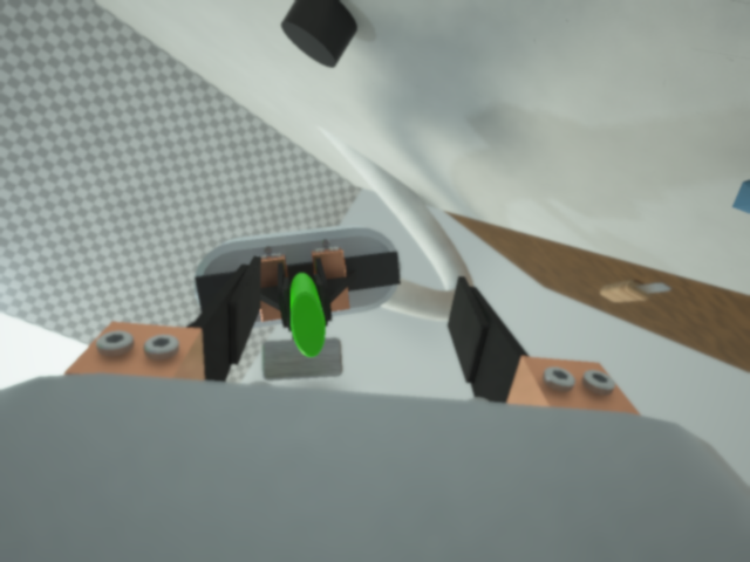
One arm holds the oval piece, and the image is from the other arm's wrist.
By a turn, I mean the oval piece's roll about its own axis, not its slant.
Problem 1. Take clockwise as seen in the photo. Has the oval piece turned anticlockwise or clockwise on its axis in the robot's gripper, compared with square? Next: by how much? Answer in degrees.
0.0 degrees
